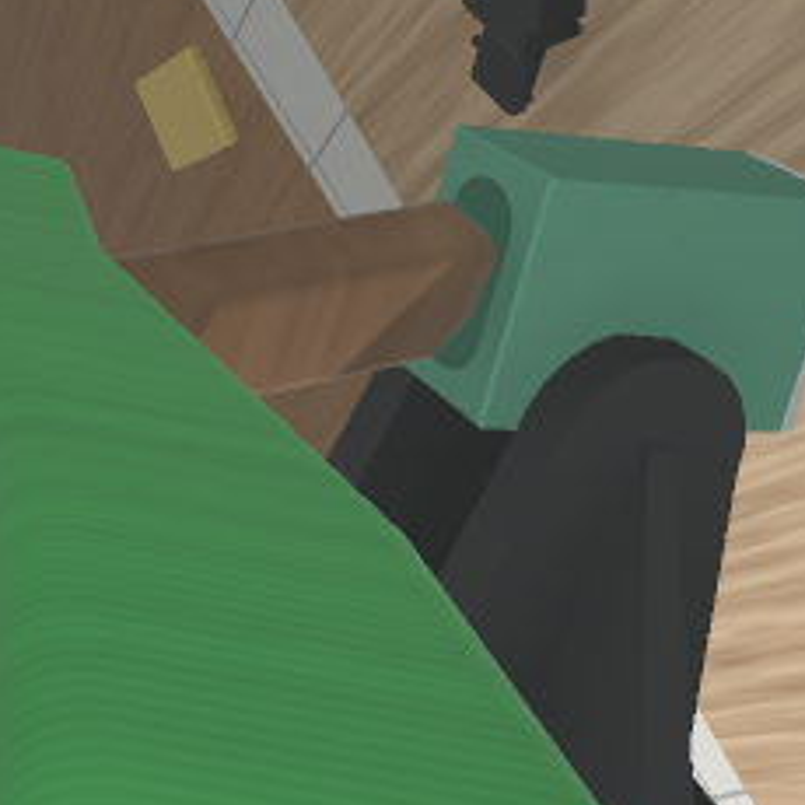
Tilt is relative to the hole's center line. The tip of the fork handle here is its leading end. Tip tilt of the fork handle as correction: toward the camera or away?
As correction, the tip should be tilted 5° away from the camera.
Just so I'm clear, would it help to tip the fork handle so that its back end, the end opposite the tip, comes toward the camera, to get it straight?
Yes
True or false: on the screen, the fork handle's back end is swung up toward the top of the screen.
False
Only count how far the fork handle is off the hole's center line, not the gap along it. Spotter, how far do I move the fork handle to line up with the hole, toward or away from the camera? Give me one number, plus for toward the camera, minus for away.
-1.9 mm
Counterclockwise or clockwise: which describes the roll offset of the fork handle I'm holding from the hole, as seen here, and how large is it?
Clockwise, 20°.
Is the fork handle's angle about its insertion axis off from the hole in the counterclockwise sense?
No.
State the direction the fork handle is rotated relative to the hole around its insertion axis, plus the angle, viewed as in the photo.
clockwise, 20°
